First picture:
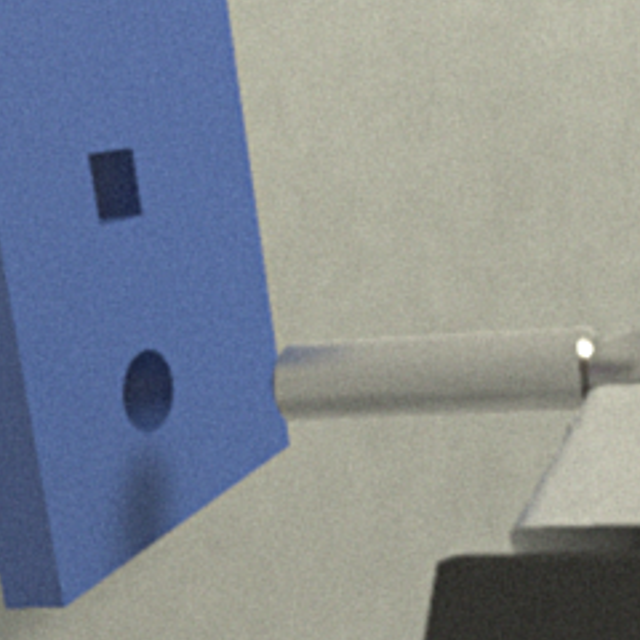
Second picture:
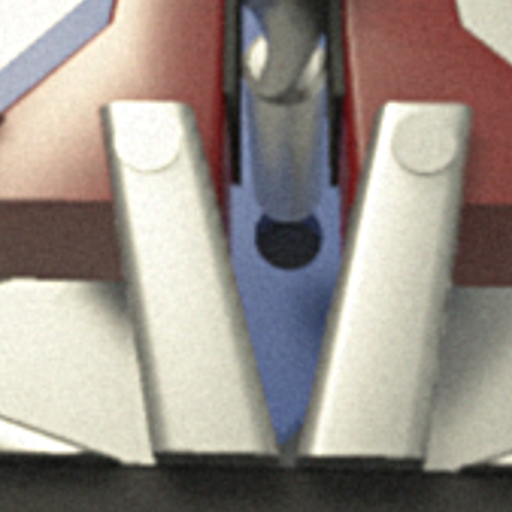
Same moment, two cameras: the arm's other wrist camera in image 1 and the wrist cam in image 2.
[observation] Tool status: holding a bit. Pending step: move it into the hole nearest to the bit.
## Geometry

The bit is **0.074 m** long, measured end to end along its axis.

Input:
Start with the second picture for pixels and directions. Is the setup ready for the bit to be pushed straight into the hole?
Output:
Yes. It's lined up and straight, so guide it straight in.
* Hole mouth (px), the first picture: (149,390)
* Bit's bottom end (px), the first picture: (286,383)
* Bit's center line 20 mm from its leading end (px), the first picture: (470,374)
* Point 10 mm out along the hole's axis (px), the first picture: (236,387)
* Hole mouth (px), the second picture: (288,235)
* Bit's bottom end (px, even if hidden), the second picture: (287,189)
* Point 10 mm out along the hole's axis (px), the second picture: (288,207)
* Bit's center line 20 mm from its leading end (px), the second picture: (286,119)
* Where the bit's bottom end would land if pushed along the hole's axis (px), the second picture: (288,234)
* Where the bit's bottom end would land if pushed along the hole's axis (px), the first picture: (149,389)
